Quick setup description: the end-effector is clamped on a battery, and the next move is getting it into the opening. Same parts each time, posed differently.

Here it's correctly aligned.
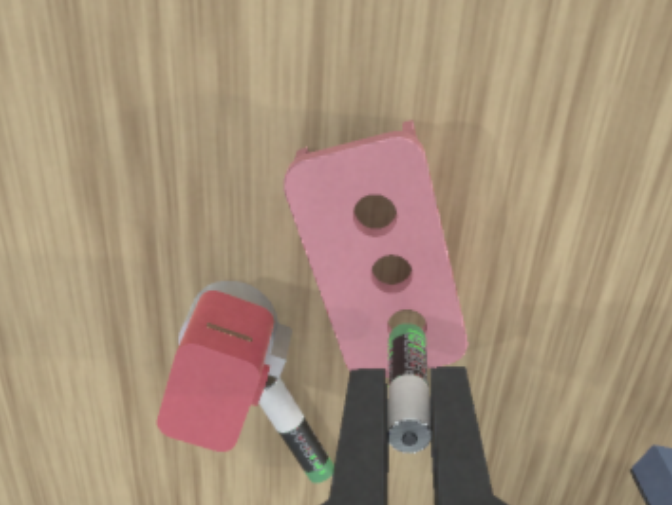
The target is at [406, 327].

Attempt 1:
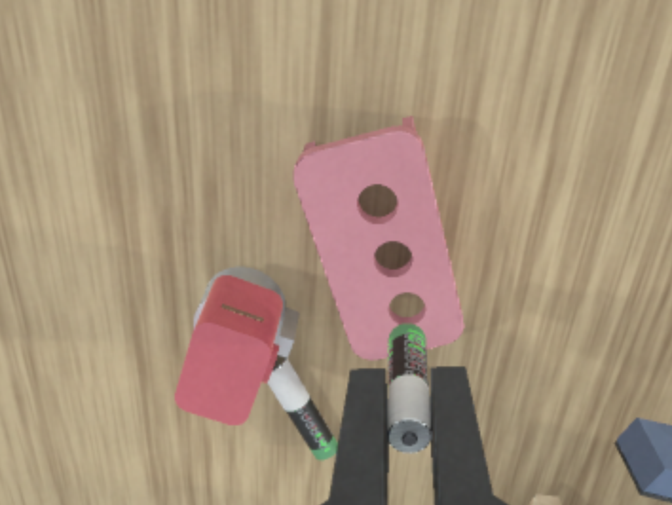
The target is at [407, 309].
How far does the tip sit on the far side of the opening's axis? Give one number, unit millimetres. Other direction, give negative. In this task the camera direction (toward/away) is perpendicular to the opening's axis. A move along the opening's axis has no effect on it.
-3.5
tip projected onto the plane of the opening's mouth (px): [406, 299]
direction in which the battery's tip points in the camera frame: [-0.02, -0.62, 0.78]

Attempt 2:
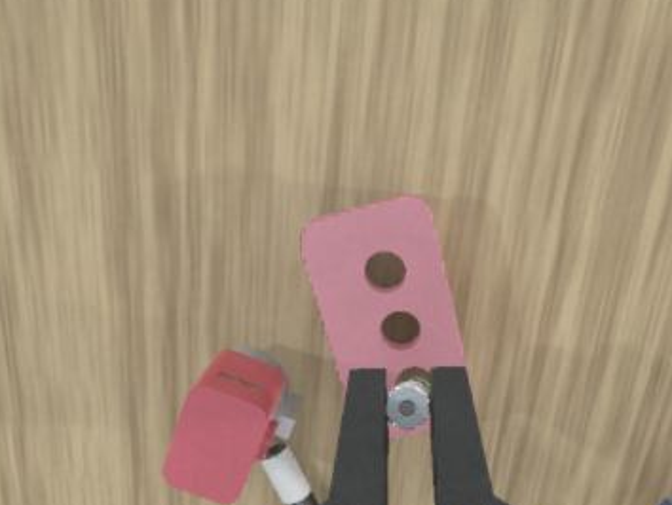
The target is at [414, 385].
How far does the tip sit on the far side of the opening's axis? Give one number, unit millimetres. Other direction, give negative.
1.5
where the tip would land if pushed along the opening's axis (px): [414, 389]
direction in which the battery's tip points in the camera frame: [0.04, -0.12, 0.99]

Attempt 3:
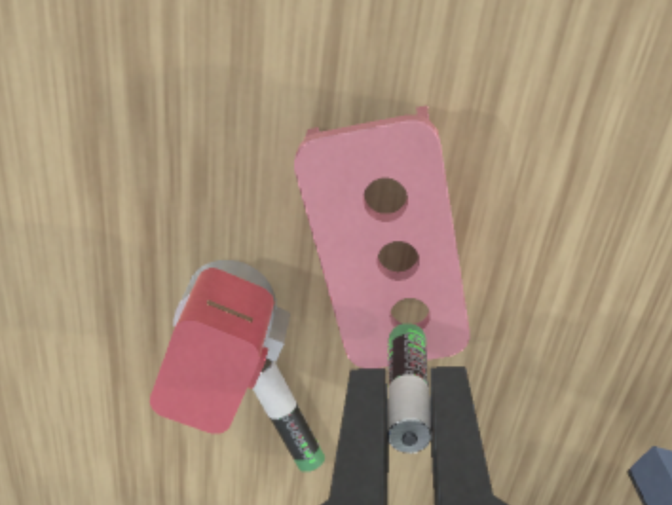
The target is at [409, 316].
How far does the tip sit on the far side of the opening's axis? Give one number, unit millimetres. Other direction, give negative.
4.1
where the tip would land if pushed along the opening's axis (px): [406, 328]
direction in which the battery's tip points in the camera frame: [-0.02, -0.62, 0.78]

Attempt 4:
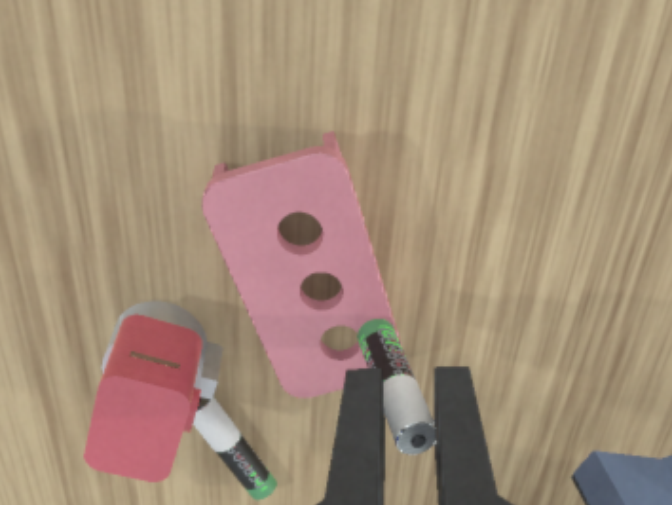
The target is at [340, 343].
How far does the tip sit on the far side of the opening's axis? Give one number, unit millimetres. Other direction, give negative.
-3.1
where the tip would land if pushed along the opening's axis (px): [375, 330]
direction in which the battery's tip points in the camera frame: [-0.26, -0.66, 0.71]

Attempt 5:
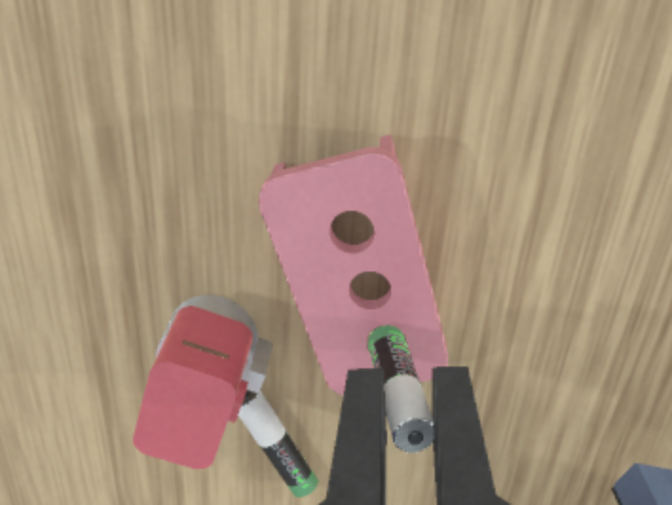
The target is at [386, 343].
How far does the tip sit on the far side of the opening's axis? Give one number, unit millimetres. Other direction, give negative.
-2.1
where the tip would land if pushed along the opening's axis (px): [386, 336]
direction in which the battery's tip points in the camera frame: [-0.18, -0.60, 0.78]

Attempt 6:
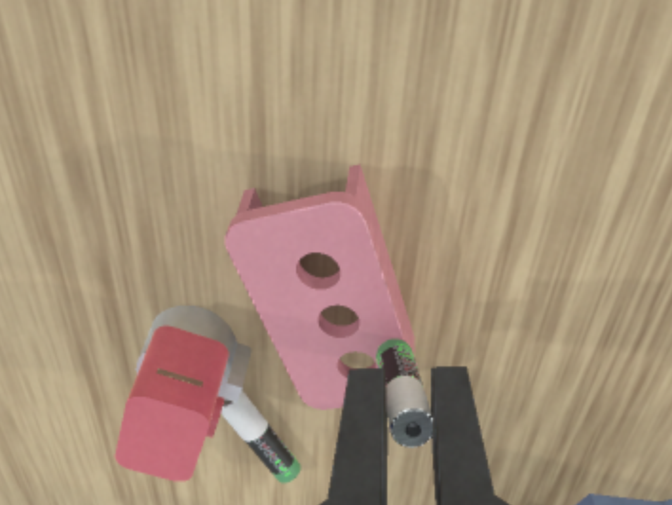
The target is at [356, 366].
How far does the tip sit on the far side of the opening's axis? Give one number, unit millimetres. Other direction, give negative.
-7.1
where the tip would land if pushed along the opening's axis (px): [394, 351]
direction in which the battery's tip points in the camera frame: [-0.12, -0.48, 0.87]
